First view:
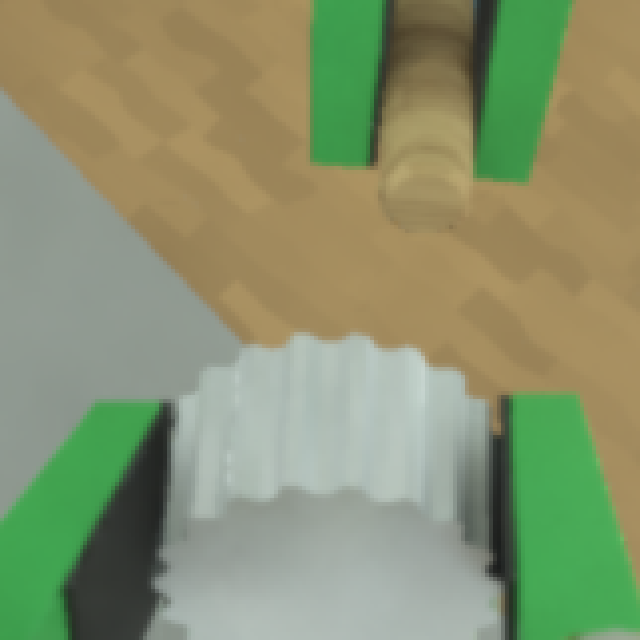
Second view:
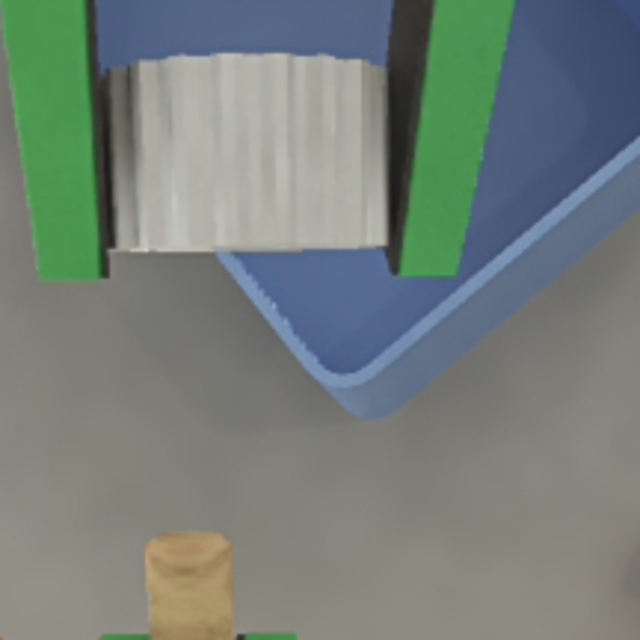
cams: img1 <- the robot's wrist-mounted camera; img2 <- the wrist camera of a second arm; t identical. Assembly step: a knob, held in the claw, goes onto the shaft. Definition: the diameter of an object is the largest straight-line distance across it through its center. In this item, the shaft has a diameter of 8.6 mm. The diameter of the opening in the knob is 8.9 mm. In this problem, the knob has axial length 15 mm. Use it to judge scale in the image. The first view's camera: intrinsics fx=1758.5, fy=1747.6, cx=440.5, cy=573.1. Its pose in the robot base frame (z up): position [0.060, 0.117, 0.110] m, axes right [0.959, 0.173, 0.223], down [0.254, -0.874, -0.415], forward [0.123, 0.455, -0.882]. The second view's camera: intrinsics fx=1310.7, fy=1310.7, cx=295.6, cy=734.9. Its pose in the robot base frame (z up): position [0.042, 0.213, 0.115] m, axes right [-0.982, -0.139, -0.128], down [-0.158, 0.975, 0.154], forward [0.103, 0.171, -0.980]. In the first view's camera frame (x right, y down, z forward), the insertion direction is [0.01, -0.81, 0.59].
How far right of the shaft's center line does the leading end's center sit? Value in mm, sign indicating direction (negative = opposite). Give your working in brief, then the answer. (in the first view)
Leading end at x=336, y=446, shaft at x=425, y=204
Gap along the axis ≈ 27.2 mm
Pushed straight on, it lands at x=348, y=217
Its miss has a component of 76.9 px left
Scale that way ≈ 11.12 px/mm
Offset = 76.9 / 11.12 = 6.9 mm
Answer: -6.9
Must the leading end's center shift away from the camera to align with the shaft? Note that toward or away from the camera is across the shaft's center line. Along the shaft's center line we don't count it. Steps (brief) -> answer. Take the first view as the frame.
The first view: leading end at x=336, y=446, shaft at x=425, y=204
The second view: leading end at x=249, y=248, shaft at x=187, y=537
Let g be the gap along the axis, d the offset away from the first view's camera, and s the offset to the right in the first view
s ≈ -6.9 mm
In the first view it looks 19.5 mm out along the axis: 0.67 g + 0.74 d + 0.02 s = 19.5
In the second view it looks 27.1 mm out along the axis: 0.98 g + 0.18 d + 0.01 s = 27.1
Solving: g = 27.4 mm, d = 1.7 mm
Answer: No
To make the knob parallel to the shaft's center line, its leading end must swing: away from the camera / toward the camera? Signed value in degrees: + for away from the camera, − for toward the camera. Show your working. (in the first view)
If it were straight, the knob would be seen about 50° from end-on
It's seen about 50° from end-on
Its rear end leans 50 - 50 = 0°
Answer: 0
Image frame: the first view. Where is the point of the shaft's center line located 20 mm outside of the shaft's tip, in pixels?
x=423, y=368
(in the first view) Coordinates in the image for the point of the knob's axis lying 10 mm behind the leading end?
x=331, y=544
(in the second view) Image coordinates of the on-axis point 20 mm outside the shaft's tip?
x=179, y=329
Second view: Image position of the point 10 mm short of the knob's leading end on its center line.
x=246, y=133
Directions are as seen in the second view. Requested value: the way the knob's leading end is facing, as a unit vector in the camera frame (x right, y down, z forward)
[0.01, 0.94, 0.33]
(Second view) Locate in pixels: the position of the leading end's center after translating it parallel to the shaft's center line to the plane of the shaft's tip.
x=256, y=532
